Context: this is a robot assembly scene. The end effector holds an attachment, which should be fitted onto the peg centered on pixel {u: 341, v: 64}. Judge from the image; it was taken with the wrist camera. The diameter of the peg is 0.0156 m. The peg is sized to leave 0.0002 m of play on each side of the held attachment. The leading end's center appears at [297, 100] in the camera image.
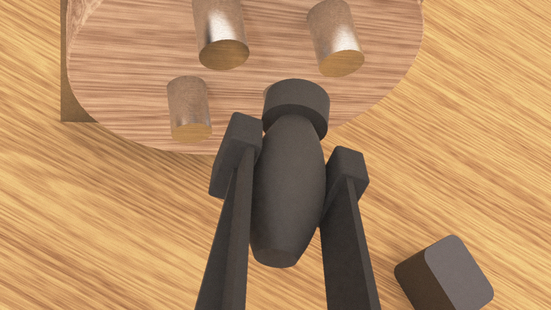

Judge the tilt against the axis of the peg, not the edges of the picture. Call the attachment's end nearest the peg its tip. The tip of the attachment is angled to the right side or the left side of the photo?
It is angled to the right side.

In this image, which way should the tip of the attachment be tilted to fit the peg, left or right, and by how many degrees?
Left, 14 degrees

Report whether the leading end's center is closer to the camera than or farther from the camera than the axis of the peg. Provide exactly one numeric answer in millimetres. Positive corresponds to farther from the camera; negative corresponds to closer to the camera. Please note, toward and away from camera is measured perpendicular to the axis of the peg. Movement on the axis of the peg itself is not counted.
5.9

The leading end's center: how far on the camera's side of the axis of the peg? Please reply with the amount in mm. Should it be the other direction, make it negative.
-5.9

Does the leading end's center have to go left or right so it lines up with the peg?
right

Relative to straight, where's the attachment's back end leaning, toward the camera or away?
It's leaning toward the camera.

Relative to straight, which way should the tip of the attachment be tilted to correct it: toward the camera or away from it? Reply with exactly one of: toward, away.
toward
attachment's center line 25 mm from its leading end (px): [289, 159]
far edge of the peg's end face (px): [343, 76]
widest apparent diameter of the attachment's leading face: 64 px
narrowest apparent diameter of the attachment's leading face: 43 px
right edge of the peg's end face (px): [364, 58]
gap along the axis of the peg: 6.0 mm
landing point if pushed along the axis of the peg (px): [294, 85]
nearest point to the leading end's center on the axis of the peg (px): [345, 79]
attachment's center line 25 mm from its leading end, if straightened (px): [312, 166]
